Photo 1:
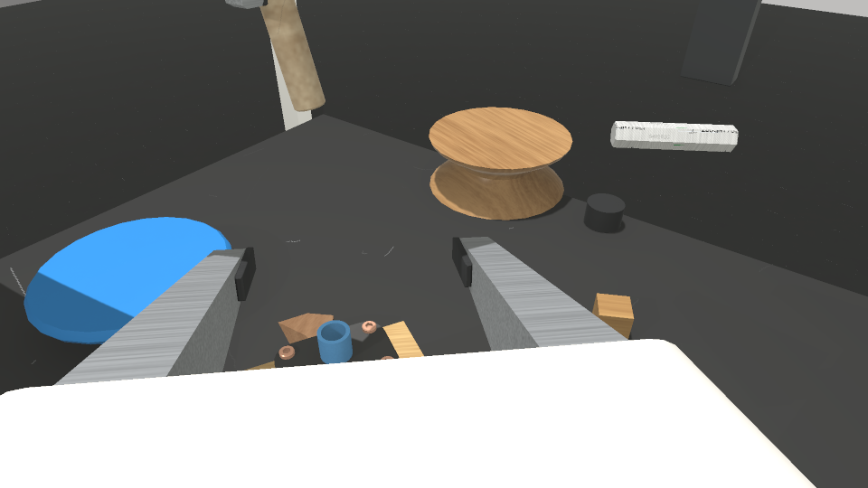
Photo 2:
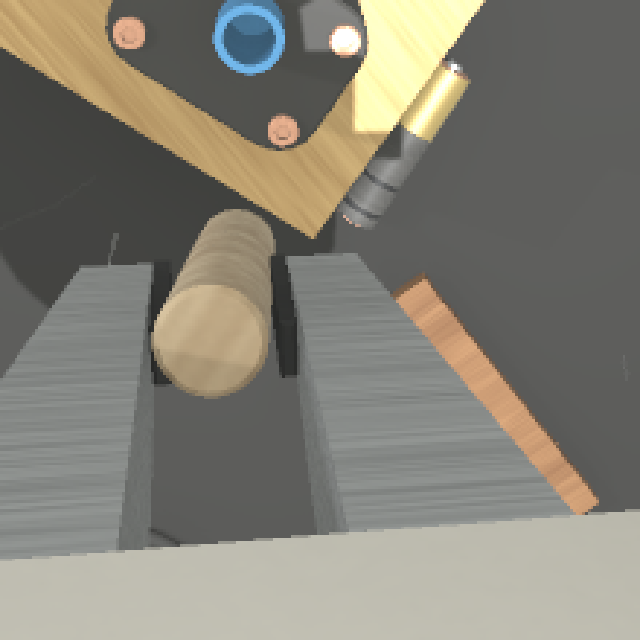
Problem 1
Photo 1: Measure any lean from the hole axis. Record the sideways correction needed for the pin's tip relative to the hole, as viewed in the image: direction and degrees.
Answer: Left, 10°

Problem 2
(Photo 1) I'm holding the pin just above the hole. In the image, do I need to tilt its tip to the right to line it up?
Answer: No

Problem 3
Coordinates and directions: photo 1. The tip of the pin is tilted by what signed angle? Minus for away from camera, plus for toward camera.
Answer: +10°

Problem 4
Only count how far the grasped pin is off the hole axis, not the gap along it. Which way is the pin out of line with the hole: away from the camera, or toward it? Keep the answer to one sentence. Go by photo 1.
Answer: It is out of line toward the camera.

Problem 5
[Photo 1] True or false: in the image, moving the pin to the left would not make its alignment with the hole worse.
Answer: True

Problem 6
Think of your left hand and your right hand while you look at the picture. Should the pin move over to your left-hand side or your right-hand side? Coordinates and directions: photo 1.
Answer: It should move over to the left-hand side.
